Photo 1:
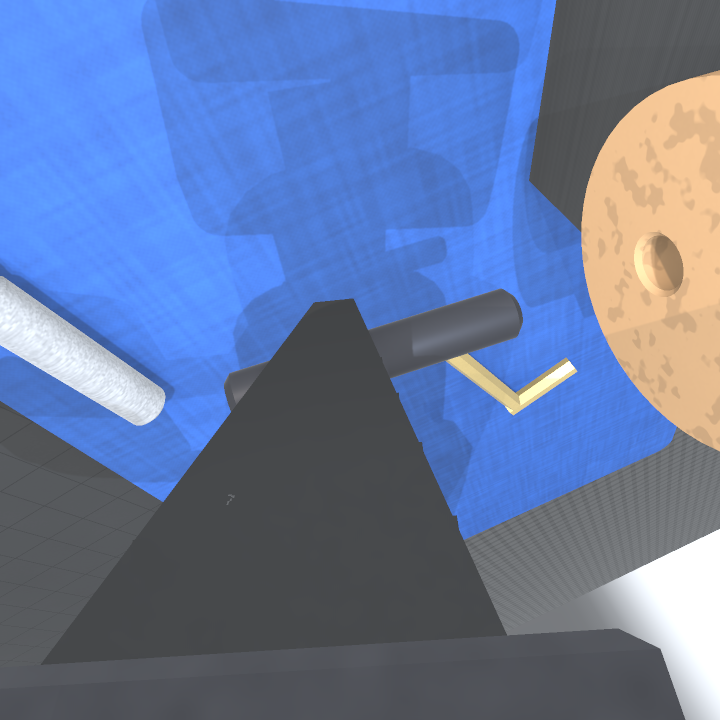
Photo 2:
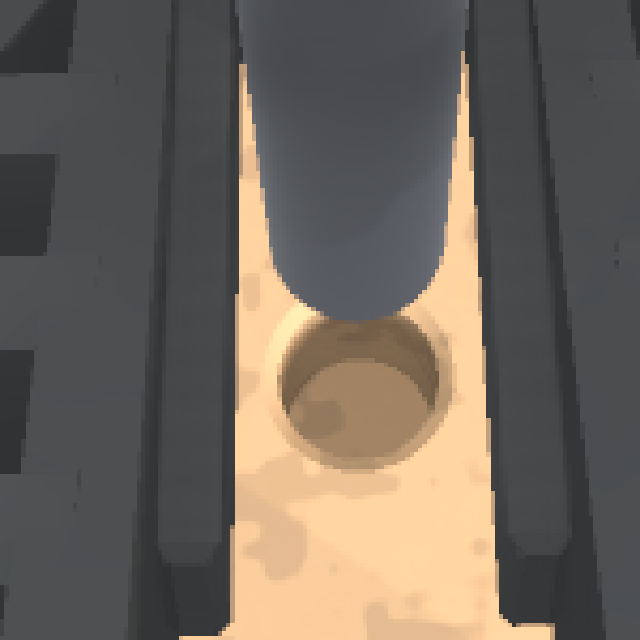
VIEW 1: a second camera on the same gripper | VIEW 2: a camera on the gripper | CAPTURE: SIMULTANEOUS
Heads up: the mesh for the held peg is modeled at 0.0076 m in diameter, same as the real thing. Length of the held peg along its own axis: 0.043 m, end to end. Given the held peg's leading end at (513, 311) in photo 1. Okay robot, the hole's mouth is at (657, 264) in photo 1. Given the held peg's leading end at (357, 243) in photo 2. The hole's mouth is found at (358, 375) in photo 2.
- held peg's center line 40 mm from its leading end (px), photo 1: (250, 395)
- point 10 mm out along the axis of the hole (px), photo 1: (599, 283)
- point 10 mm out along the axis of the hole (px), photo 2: (357, 327)
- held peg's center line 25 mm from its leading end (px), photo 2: (353, 22)
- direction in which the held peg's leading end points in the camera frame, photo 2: [-0.02, 0.40, 0.91]
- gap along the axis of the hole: 24.2 mm
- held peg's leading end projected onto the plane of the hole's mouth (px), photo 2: (360, 374)
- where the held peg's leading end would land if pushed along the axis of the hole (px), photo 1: (657, 264)
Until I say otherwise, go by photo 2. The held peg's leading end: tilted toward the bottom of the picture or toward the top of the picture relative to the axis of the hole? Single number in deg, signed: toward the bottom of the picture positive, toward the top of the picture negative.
+1
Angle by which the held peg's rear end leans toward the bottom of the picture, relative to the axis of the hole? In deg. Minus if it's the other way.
-1
